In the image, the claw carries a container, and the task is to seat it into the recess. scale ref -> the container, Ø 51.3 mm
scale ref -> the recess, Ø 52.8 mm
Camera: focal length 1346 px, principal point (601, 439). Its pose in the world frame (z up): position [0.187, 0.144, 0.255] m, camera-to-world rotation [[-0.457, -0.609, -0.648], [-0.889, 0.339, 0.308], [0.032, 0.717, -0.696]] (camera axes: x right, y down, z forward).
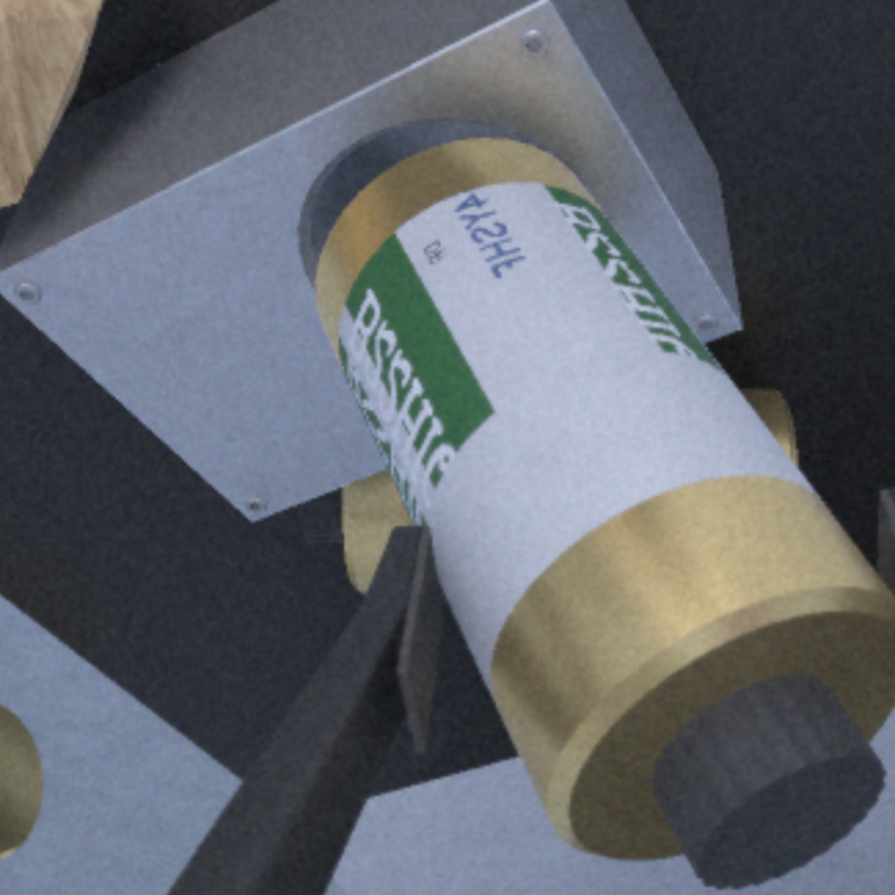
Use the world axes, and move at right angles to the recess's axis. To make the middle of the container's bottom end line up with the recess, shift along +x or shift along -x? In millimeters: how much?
4.7 mm -x

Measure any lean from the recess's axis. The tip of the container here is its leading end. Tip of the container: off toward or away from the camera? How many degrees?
Away, 4.0°

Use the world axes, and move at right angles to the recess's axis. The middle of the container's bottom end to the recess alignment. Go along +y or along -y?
+y

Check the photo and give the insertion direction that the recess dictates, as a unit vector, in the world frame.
[0.00, 0.00, -1.00]

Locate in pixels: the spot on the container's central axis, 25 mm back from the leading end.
(508, 349)

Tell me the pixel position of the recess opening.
(455, 252)

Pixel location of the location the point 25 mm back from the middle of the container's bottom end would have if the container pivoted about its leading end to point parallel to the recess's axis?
(450, 360)

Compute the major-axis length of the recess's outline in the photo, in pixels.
289

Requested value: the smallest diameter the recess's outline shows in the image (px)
228

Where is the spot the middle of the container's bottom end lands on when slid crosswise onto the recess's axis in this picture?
(452, 289)

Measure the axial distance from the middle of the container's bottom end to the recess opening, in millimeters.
10.9

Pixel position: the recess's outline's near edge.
(463, 129)

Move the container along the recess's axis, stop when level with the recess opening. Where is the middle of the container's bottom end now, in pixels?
(459, 225)

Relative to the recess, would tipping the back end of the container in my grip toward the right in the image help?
No

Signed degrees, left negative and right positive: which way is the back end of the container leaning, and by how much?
+21.7°

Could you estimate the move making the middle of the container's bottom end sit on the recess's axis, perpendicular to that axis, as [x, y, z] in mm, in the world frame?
[-4.7, 3.8, 0.0]

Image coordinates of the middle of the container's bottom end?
(457, 263)

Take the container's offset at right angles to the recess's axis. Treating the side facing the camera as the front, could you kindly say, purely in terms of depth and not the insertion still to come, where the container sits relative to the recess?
In front of it

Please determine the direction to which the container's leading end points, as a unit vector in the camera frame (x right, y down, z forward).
[-0.40, -0.65, 0.65]

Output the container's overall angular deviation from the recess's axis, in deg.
22.1
